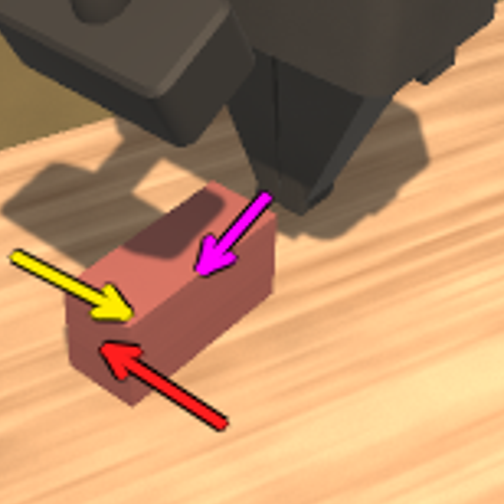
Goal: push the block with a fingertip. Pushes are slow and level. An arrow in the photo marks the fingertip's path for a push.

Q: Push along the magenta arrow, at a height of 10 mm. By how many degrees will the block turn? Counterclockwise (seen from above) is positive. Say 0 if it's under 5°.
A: 0
